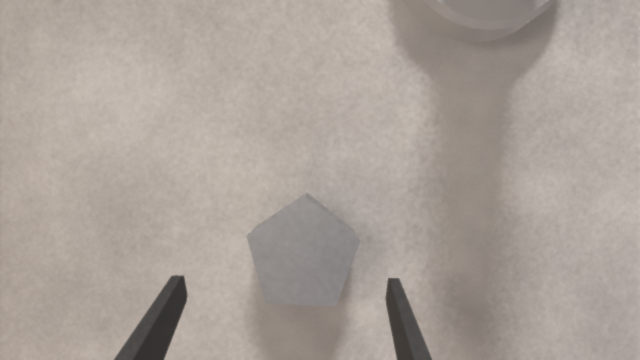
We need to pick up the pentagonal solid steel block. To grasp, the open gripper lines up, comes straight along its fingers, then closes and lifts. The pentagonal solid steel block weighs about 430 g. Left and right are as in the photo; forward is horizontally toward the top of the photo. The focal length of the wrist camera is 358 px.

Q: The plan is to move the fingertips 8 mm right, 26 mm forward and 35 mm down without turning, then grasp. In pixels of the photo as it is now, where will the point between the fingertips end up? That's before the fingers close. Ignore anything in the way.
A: (309, 208)

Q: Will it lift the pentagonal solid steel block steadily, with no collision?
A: No
